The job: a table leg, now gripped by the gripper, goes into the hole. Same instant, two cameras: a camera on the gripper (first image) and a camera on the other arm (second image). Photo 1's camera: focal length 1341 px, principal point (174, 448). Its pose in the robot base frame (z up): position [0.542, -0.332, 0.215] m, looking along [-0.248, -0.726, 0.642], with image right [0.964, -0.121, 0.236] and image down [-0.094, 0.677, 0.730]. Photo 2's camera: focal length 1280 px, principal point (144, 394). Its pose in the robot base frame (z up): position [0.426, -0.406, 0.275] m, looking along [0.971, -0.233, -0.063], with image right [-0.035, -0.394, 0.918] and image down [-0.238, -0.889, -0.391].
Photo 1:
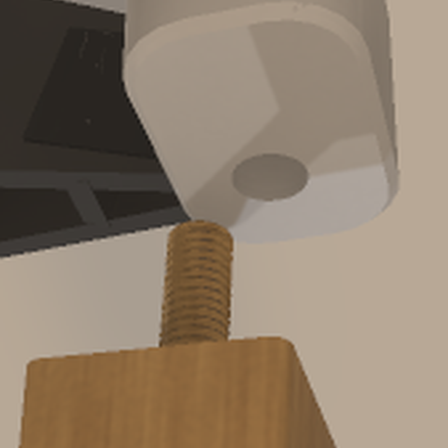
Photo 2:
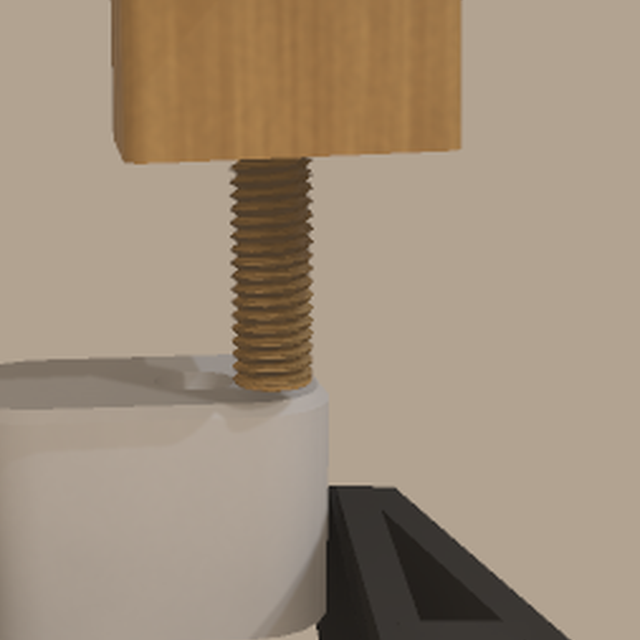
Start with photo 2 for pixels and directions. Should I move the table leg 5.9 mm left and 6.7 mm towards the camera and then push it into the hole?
No. That move goes the wrong way. Tilt the table leg's tail end 2° away from the camera, pivoting on its tip. Shift the table leg 5.9 mm left and 6.7 mm away from the camera. Then guide it straight in.
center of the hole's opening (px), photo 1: (269, 178)
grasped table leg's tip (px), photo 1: (200, 238)
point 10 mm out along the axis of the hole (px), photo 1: (270, 279)
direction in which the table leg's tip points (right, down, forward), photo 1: [0.06, -0.90, 0.44]
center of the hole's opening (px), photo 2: (194, 380)
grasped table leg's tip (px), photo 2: (272, 381)
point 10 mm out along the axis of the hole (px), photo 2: (193, 254)
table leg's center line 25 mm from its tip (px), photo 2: (269, 27)
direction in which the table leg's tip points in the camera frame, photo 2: [0.04, 0.96, 0.27]
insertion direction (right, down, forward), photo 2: [0.02, 0.97, 0.24]
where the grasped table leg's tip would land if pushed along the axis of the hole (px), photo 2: (272, 401)
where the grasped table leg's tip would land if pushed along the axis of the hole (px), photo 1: (201, 224)
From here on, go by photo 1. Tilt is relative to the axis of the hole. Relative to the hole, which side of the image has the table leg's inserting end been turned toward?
Right
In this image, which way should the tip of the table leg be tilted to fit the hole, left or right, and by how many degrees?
Left, 2 degrees
